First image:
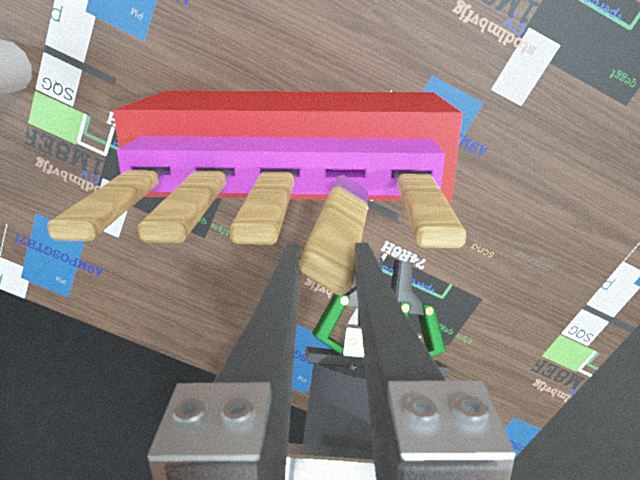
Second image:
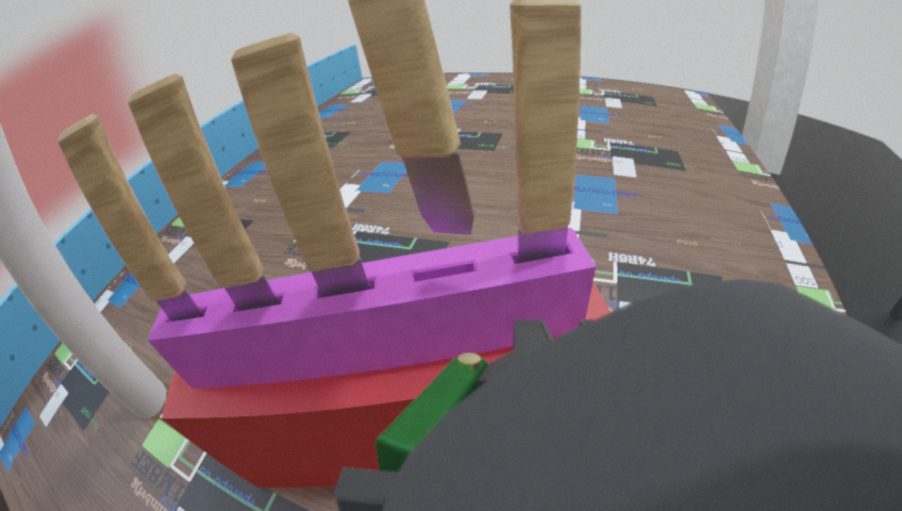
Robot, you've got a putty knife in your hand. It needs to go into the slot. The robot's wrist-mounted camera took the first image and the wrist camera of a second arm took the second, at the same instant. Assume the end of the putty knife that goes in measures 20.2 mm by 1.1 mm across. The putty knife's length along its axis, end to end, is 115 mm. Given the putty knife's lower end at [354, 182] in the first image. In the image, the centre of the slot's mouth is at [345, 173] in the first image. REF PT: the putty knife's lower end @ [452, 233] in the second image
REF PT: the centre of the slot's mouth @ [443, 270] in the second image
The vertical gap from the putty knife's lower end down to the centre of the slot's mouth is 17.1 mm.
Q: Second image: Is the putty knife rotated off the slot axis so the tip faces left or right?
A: right
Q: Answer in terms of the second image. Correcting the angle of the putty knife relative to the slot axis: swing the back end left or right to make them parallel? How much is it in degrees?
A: right, 7°
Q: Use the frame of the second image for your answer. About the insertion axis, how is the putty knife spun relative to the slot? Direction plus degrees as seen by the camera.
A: CW 29°
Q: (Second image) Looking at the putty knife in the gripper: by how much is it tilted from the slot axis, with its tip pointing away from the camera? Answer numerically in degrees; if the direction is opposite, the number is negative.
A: 0
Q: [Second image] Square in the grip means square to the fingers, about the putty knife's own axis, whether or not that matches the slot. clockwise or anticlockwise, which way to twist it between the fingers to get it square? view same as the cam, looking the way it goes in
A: anticlockwise
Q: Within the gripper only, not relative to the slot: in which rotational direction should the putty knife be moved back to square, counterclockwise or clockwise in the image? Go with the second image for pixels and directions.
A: Counterclockwise
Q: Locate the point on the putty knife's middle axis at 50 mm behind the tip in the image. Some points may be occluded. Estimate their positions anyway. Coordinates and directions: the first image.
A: [344, 212]
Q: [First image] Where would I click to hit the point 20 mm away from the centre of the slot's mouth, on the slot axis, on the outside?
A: [345, 183]
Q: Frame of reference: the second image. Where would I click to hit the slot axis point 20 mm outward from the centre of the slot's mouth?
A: [437, 229]
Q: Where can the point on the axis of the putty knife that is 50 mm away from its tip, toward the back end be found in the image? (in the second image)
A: [415, 103]
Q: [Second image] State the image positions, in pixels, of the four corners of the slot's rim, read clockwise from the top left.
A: [412, 271], [473, 261], [475, 269], [413, 280]
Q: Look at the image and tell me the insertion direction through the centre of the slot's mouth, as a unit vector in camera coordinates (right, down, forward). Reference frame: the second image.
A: [0.10, 0.75, 0.65]
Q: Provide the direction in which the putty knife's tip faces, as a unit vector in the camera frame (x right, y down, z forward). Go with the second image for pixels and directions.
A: [0.21, 0.73, 0.65]
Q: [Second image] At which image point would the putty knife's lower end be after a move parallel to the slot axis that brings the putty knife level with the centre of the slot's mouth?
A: [456, 268]
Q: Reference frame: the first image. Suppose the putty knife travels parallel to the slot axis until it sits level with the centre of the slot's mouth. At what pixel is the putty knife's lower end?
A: [353, 173]
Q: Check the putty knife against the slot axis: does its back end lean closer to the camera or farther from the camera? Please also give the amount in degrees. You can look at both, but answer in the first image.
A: closer, 1°
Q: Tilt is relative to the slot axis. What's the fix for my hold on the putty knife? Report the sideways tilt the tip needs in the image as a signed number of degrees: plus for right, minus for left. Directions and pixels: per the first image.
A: -7°
